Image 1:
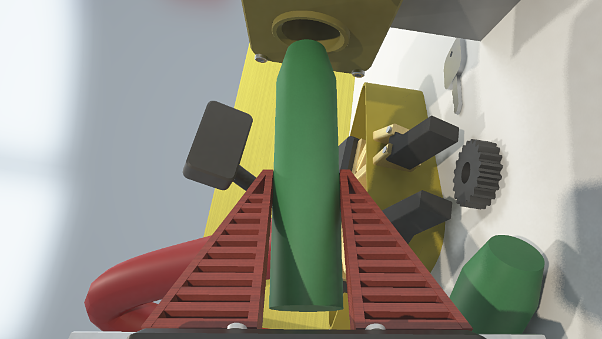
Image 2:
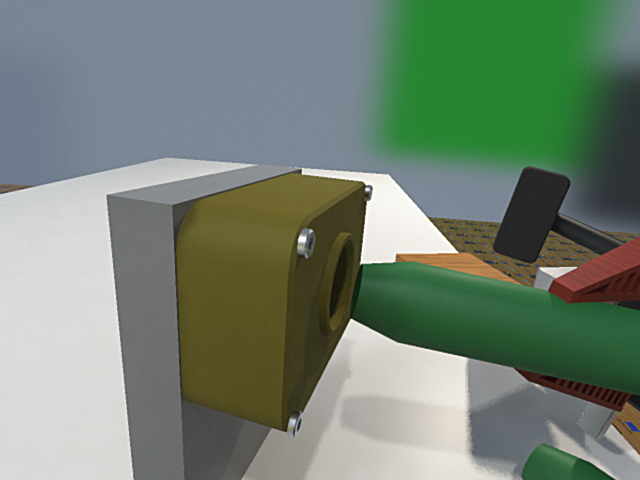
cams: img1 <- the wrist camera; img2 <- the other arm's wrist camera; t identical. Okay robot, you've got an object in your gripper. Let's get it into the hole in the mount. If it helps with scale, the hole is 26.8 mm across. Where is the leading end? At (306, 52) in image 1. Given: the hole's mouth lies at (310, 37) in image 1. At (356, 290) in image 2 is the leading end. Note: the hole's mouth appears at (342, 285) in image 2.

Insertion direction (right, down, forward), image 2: [-0.95, -0.15, 0.27]
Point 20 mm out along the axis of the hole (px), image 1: (303, 79)
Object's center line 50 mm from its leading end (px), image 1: (306, 152)
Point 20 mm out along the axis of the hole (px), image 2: (402, 296)

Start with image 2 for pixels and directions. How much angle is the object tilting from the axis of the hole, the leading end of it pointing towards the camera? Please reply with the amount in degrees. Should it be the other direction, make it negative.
16

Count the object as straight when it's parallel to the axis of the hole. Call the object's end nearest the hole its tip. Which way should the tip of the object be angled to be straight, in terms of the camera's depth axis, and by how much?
Away from the camera, 16°
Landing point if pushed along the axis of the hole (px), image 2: (339, 287)
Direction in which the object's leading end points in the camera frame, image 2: [-0.98, -0.21, 0.01]
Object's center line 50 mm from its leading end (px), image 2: (507, 323)

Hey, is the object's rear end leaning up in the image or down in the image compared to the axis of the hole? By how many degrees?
Down, 1 deg
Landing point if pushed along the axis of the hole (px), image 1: (308, 41)

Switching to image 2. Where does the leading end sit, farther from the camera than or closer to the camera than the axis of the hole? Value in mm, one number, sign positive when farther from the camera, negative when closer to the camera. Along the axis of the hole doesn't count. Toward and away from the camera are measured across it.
-4
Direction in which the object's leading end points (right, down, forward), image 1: [0.01, -0.92, 0.39]

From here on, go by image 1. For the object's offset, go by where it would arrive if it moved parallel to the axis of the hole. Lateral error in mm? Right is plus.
-1 mm
